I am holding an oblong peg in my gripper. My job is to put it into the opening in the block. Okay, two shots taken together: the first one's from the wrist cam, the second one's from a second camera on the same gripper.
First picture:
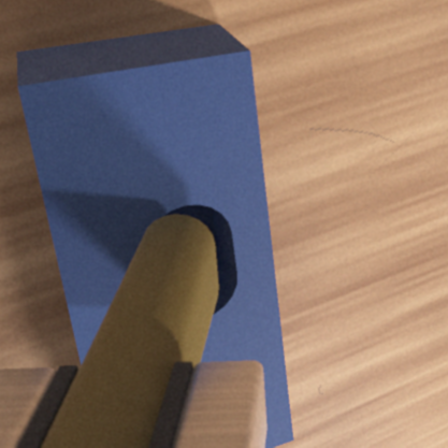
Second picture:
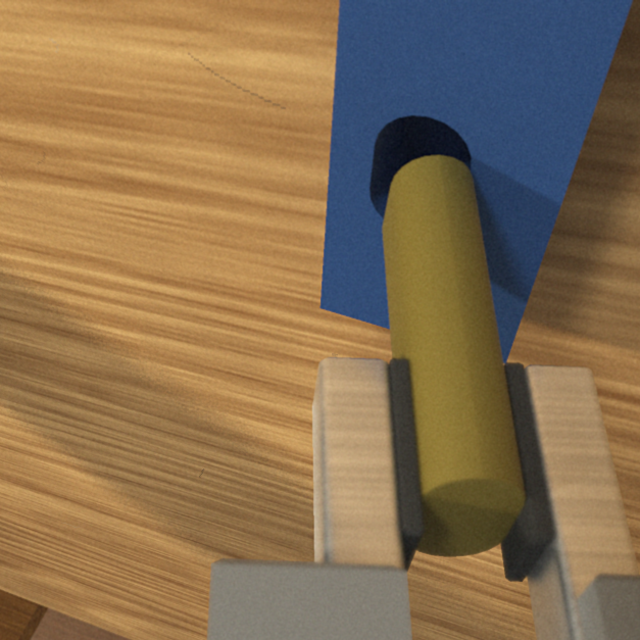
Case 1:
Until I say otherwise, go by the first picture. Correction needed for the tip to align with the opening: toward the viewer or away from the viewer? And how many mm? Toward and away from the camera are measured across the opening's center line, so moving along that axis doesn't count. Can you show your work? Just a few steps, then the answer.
The first picture: tip at (181, 267), opening at (193, 264)
The second picture: tip at (426, 207), opening at (418, 178)
Let g be the gap along the axis, d the offset away from the first picture's camera, and s the offset to the right in the first picture
s ≈ -1.9 mm
In the first picture it looks -0.4 mm out along the axis: 0.5 g + 0.86 d + 0.01 s = -0.4
In the second picture it looks 3.1 mm out along the axis: 0.67 g - 0.68 d + 0.29 s = 3.1
Solving: g = 3.1 mm, d = -2.3 mm
=> away, 2.3 mm
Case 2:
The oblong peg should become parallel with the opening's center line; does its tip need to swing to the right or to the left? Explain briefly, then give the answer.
Tip at (181, 267)
30 mm back along its center line: (133, 399)
If it were straight, that would be at (227, 380)
The difference has a component of 94.1 px to the left
At about 8.81 px/mm, that's 94.1 / 8.81 = 10.7 mm
Its rear end leans asin(10.7 / 30) = 21° that way, so its tip points to the right
=> left
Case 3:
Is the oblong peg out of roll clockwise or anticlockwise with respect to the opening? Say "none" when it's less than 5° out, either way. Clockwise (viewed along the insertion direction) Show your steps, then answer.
Across its tip, its midline runs from (145, 268) to (216, 266)
Matched to the opening, that would run from (145, 269) to (216, 264)
So it's rolled about 3° clockwise
=> none
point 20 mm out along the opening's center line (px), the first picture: (222, 330)
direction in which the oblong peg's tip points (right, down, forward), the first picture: [-0.06, -0.36, 0.93]
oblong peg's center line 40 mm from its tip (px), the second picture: (455, 454)
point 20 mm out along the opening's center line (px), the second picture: (372, 278)
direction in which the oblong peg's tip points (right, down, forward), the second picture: [0.04, -0.82, 0.57]
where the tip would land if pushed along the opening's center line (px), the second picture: (432, 192)
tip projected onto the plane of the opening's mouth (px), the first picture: (177, 257)
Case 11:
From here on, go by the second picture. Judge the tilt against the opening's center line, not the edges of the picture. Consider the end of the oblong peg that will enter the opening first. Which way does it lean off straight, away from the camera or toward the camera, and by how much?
Away from the camera, 4°
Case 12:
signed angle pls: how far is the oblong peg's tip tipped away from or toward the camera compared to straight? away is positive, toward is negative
+4°
